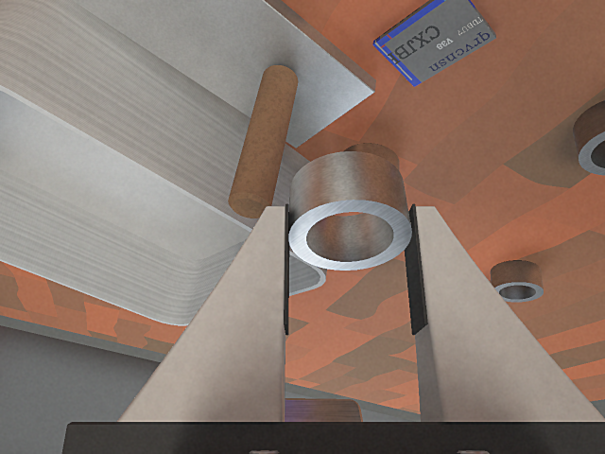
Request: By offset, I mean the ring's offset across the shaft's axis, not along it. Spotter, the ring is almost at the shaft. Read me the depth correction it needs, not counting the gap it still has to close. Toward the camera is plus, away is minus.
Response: -28.4 mm

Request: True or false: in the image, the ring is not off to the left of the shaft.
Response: True

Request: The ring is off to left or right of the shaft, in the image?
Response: Right

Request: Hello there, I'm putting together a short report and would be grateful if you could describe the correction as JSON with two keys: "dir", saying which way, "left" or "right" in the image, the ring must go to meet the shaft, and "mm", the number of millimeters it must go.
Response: {"dir": "left", "mm": 25.2}

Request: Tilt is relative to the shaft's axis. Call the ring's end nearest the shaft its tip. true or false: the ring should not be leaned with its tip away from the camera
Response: true

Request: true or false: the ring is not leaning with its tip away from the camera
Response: false

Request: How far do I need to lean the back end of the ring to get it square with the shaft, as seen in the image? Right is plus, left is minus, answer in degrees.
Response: -8°

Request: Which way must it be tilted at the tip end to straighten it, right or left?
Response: right

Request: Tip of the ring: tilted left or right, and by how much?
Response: Left by 8°
